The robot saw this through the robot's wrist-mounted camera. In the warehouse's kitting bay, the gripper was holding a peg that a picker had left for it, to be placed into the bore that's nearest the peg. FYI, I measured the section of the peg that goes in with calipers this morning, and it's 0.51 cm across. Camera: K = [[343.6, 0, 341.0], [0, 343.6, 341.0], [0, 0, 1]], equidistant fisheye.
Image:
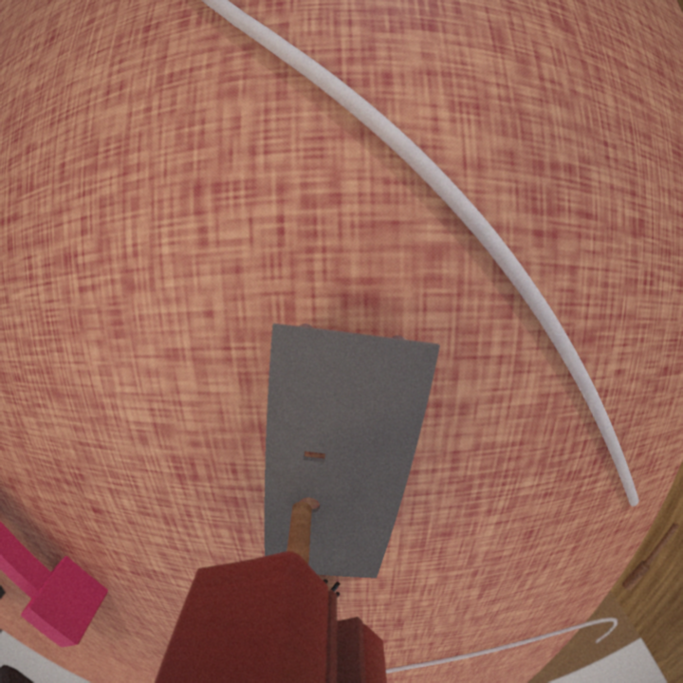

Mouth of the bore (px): (309, 505)
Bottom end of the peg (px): (302, 508)
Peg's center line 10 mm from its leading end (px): (299, 536)
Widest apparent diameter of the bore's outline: 22 px
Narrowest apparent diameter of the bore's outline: 15 px
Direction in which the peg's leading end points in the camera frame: [-0.03, -0.27, 0.96]
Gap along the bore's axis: 0.001 m
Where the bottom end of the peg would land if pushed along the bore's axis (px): (302, 505)
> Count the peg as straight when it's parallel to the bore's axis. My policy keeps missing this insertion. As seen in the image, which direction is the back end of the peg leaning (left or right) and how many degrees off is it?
Right, 2 degrees
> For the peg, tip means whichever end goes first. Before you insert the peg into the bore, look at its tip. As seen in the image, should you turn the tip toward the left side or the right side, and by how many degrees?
The right side, 2 degrees
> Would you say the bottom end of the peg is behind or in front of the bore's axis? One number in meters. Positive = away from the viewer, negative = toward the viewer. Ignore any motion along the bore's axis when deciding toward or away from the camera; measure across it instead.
0.000
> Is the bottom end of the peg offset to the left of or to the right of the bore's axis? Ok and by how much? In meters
0.002 m left
